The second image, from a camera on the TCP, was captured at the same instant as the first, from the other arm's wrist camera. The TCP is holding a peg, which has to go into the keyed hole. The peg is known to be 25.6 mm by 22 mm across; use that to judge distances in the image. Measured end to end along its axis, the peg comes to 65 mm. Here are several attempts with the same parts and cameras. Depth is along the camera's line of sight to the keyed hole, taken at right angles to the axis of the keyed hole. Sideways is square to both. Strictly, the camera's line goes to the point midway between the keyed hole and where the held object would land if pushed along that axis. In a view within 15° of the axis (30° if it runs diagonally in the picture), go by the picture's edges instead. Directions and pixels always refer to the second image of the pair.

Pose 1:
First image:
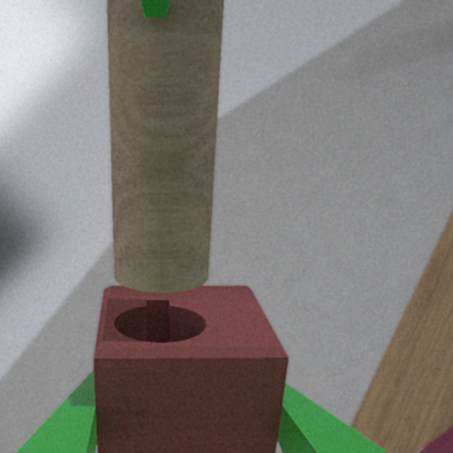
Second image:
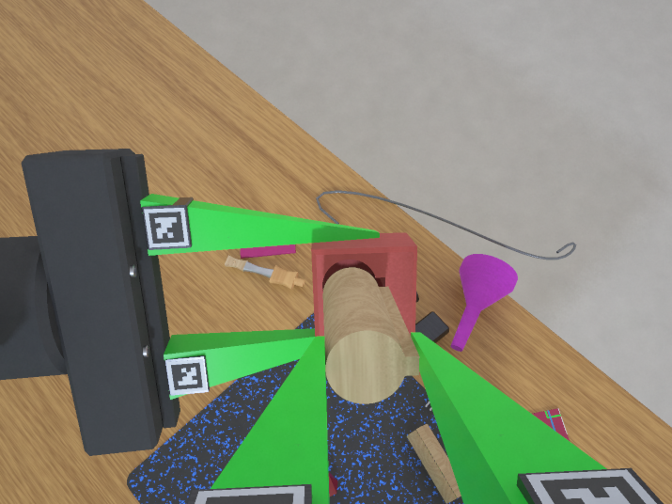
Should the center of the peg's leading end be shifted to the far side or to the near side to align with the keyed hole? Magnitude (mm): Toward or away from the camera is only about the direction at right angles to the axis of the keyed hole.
0.0 mm

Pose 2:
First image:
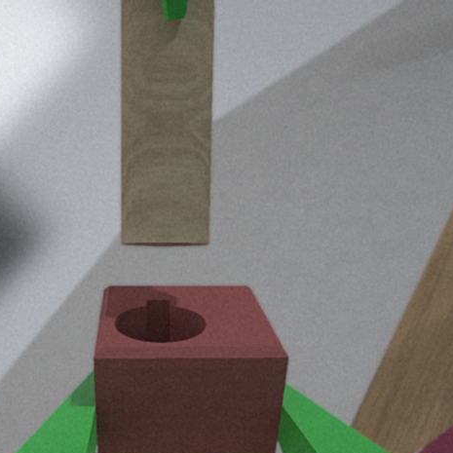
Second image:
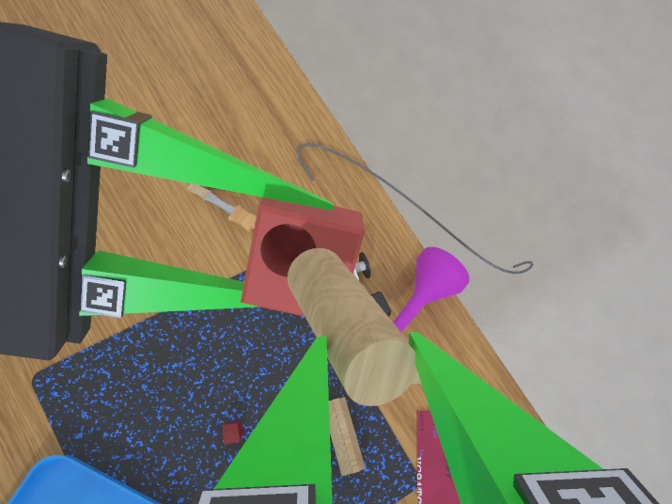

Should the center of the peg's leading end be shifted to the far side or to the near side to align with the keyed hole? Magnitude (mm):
near side, 2.3 mm

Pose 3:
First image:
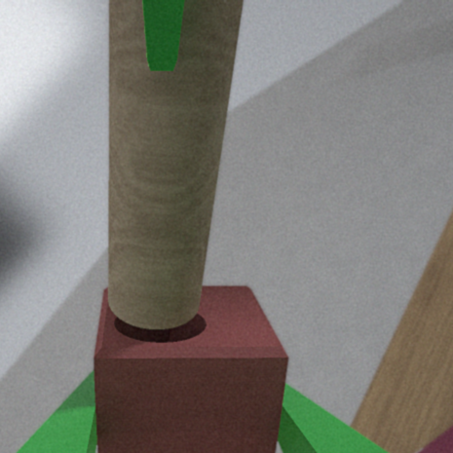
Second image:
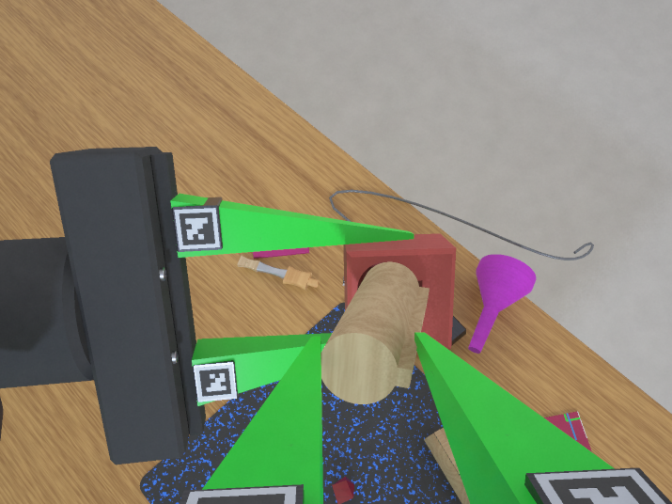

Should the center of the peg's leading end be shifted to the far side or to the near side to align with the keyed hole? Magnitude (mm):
far side, 0.9 mm
